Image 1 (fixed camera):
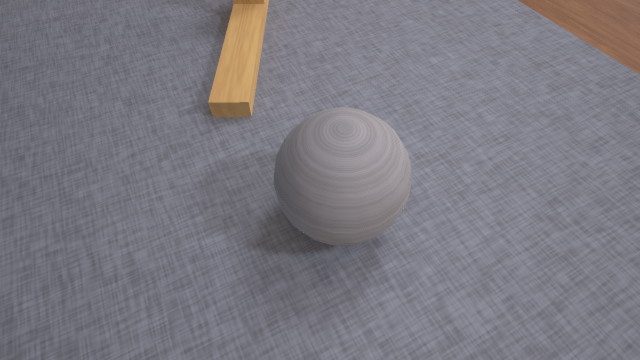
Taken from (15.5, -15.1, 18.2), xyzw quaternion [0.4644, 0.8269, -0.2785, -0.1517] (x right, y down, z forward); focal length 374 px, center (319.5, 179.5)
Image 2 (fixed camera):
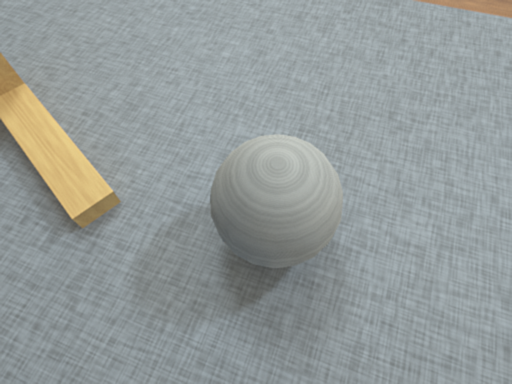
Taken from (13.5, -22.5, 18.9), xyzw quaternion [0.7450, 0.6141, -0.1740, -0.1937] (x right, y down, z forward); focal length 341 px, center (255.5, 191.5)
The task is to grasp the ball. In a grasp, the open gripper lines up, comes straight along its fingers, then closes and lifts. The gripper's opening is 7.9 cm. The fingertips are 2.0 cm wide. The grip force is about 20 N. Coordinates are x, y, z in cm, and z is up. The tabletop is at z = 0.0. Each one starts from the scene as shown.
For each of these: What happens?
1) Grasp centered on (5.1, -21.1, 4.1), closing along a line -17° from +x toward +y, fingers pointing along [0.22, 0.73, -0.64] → It's held firmly, and lifts cleanly.
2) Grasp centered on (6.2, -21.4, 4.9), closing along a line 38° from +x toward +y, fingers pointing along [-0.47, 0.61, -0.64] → It slips out of the fingers as they lift.
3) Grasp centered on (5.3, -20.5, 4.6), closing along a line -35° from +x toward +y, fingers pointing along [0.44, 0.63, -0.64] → It's held firmly, and lifts cleanly.
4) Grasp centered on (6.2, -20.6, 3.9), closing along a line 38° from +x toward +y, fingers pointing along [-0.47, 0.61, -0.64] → It's held firmly, and lifts cleanly.
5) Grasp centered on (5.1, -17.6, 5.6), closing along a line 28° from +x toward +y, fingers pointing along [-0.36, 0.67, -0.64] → It slips out of the fingers as they lift.
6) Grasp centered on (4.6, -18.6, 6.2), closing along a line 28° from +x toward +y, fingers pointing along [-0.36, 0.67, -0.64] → It slips out of the fingers as they lift.
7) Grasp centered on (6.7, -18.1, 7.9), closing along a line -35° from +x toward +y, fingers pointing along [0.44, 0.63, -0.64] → The fingers miss it, and close on air.
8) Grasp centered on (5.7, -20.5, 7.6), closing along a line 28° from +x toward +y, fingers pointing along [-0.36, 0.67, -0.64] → The fingers miss it, and close on air.
